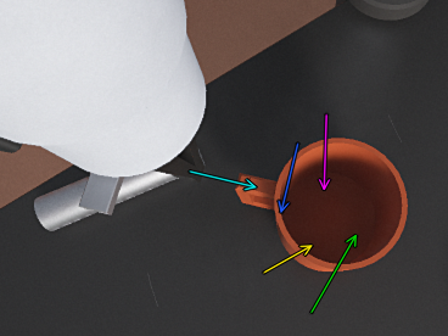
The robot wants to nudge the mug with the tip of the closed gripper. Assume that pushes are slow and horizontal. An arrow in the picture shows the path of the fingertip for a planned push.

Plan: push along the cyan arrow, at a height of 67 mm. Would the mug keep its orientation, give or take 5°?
Yes.
